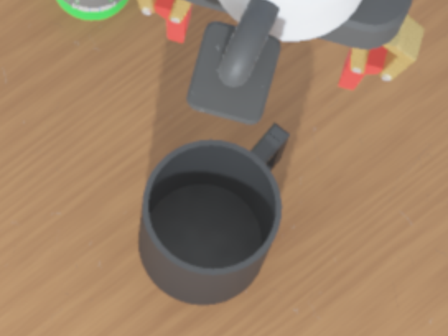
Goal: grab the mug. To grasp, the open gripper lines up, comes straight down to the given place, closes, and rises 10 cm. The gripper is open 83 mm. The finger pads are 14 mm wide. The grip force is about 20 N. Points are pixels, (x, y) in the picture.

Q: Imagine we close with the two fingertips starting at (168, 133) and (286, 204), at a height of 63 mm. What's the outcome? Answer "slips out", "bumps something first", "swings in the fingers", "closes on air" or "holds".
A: holds
